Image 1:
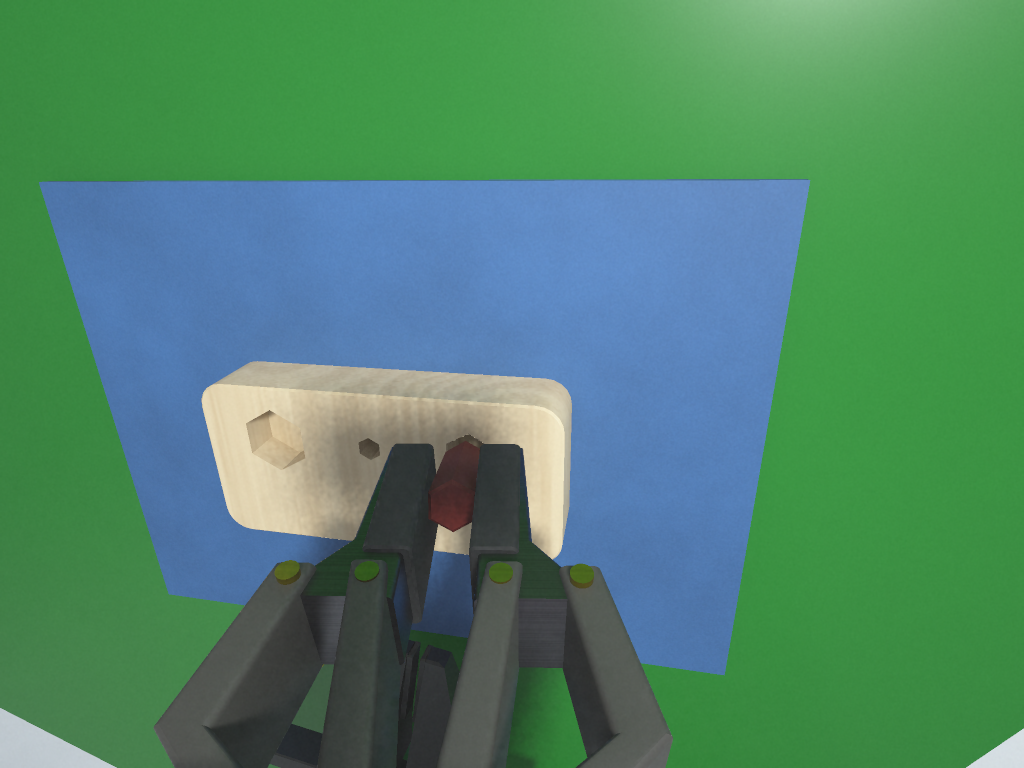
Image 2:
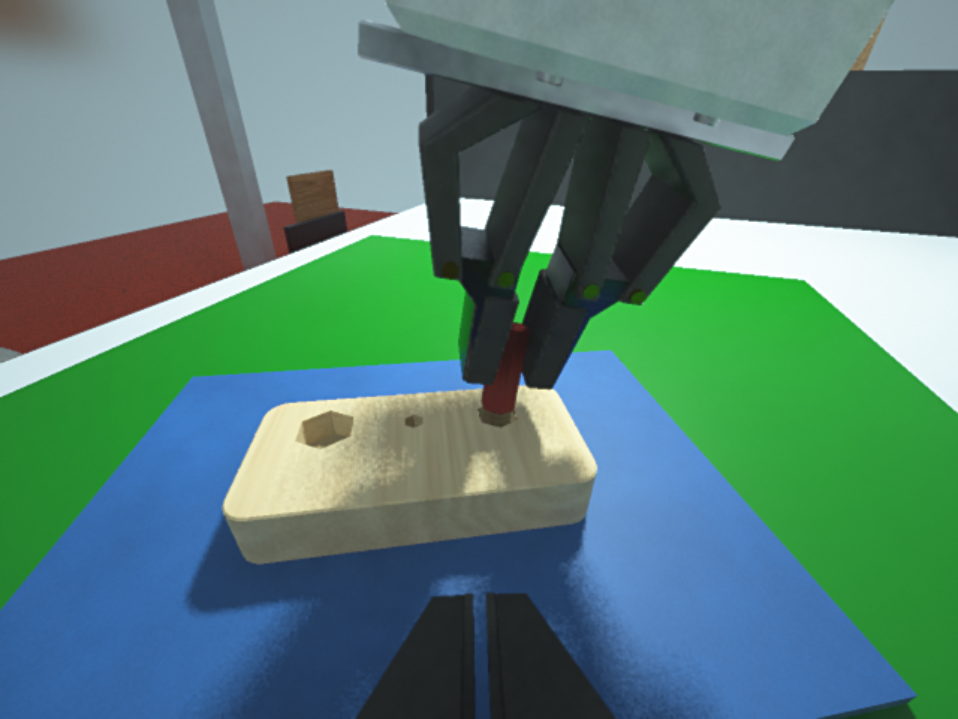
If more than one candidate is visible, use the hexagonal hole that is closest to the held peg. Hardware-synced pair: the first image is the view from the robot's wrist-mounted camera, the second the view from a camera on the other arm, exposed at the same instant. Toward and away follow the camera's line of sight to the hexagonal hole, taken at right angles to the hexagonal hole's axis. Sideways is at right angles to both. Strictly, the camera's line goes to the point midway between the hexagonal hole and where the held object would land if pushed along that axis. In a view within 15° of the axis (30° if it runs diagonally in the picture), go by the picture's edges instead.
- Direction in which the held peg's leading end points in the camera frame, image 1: [0.02, -0.19, 0.98]
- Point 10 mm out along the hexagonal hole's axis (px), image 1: (459, 475)
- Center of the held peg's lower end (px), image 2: (496, 407)
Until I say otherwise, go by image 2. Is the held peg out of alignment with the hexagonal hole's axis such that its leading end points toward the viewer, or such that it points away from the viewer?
Toward
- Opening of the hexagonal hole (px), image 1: (469, 457)
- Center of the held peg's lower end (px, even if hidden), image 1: (466, 462)
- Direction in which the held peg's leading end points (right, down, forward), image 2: [-0.15, 0.94, 0.30]
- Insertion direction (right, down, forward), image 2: [-0.02, 0.86, 0.51]
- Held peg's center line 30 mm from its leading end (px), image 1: (453, 503)
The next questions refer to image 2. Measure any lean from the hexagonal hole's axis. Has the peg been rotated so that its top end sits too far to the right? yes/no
yes
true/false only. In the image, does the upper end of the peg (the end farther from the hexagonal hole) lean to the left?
false
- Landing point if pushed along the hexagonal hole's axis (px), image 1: (468, 457)
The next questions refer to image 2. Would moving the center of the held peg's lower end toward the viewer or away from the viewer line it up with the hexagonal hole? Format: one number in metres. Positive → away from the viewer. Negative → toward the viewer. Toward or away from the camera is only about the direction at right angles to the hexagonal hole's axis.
-0.0001
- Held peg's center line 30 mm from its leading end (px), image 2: (511, 330)
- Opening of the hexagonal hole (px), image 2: (497, 414)
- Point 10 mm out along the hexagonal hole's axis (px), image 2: (498, 392)
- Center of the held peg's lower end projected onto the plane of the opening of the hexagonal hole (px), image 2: (496, 413)
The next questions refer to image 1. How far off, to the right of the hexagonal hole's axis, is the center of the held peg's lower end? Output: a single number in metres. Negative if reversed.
-0.0002
